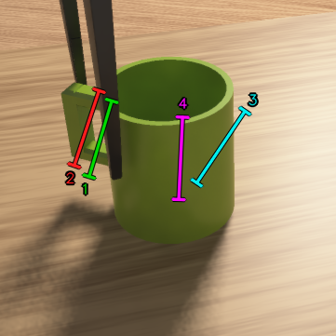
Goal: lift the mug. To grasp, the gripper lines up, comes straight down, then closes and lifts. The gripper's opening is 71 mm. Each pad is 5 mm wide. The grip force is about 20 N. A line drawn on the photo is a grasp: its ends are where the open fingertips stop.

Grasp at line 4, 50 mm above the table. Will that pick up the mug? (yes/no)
yes
